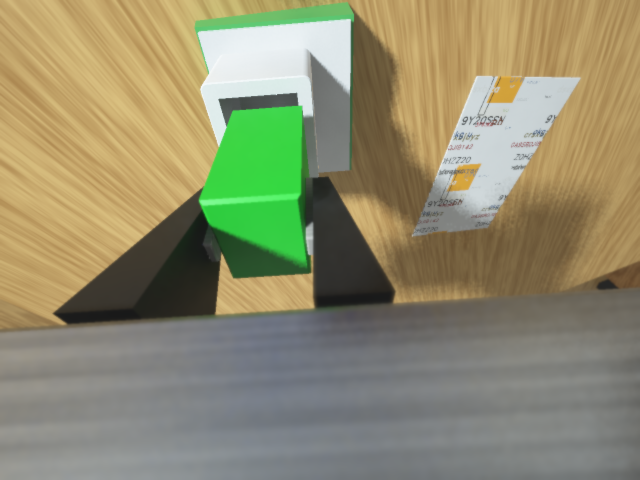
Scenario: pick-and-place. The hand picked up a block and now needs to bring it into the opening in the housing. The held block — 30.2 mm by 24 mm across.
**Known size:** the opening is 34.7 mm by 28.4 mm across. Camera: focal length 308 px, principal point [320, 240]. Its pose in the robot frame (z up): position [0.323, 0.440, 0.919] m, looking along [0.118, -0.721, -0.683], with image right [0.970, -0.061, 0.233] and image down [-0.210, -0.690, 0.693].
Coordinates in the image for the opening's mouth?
[266, 140]
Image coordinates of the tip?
[274, 146]
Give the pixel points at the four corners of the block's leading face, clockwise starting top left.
[236, 112], [299, 107], [307, 176], [254, 180]
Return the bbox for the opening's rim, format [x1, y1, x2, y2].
[218, 92, 306, 179]
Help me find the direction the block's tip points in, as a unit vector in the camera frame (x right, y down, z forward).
[-0.03, -0.72, 0.69]
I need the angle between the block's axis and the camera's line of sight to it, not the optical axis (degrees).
30 degrees
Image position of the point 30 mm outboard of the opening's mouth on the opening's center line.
[259, 185]
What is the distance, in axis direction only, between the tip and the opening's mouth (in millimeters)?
6.8 mm
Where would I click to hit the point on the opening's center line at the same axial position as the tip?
[265, 149]
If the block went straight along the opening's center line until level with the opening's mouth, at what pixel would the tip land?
[276, 138]
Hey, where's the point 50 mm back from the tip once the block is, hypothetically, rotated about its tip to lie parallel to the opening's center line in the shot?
[262, 242]
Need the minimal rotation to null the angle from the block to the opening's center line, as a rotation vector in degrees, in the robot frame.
[0, 0, 0]
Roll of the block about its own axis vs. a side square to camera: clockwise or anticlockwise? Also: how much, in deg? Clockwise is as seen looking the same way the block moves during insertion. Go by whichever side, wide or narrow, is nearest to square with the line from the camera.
Anticlockwise, 16 degrees
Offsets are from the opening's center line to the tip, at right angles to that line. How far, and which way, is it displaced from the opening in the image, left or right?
3.5 mm right
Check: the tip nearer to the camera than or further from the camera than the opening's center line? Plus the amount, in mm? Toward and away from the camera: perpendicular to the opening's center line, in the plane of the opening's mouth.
Nearer, 1.9 mm
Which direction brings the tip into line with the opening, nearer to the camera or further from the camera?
Further
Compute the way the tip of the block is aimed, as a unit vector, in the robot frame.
[0.20, 0.00, -0.98]
